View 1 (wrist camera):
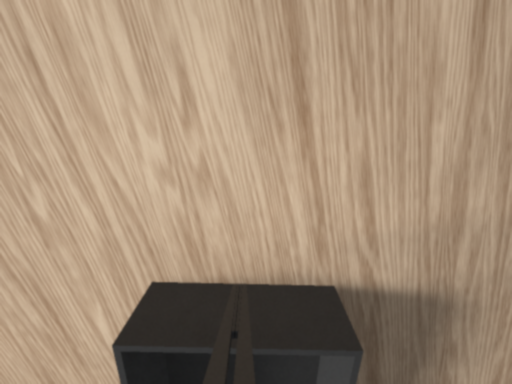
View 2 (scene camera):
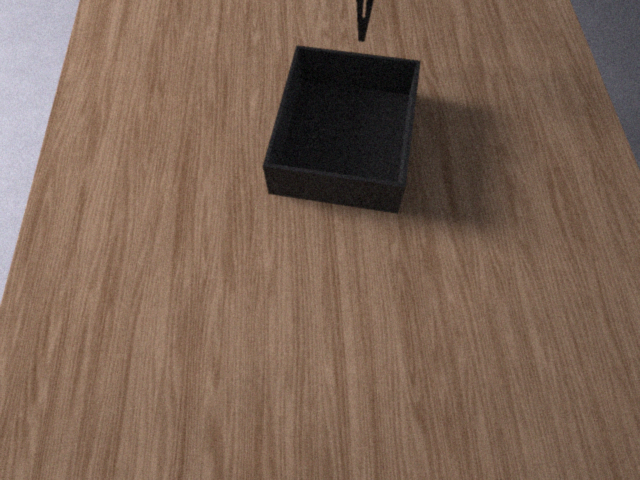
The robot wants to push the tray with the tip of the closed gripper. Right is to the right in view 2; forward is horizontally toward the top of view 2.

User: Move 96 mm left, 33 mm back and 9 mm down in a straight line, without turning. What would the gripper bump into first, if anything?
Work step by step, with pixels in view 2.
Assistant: Path of the gripper's tip: (361, 40) to (275, 69)
Height above the table: 40 mm to 31 mm
After 58 mm, a finger hits the tray at (316, 47).
Answer: The tray
